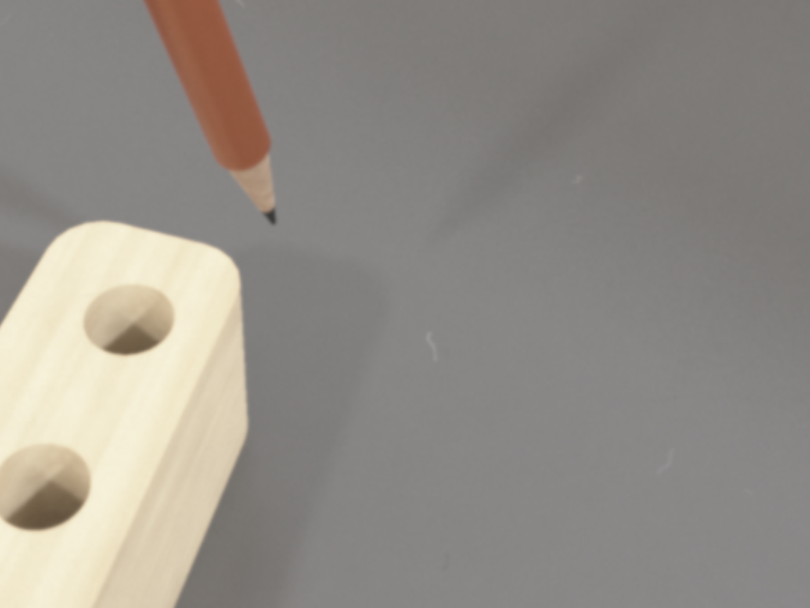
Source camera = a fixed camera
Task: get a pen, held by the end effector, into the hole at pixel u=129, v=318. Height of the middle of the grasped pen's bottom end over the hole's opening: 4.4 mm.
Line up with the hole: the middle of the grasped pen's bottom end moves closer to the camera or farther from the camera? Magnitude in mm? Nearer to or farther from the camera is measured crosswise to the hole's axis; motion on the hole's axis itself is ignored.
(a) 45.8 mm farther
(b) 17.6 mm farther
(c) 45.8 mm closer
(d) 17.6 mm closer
d
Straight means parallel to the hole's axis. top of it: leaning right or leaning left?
left
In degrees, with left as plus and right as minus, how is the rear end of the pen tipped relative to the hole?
+13°
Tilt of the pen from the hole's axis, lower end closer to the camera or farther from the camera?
Farther
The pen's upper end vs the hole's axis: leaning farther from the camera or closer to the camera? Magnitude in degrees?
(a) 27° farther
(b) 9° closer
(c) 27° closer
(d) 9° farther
b
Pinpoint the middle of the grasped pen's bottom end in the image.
(273,222)
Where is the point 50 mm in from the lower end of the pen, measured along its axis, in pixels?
(205,56)
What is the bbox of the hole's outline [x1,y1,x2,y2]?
[82, 283, 175, 355]
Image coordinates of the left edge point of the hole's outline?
(82,322)
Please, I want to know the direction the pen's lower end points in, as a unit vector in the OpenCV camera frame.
[0.25, 0.45, 0.85]
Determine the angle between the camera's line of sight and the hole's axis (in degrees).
40°
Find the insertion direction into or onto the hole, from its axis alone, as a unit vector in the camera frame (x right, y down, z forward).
[0.04, 0.62, 0.78]
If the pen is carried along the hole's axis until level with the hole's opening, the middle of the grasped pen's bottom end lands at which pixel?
(274,237)
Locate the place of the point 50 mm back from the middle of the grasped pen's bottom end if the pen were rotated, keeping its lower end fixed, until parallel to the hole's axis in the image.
(270,11)
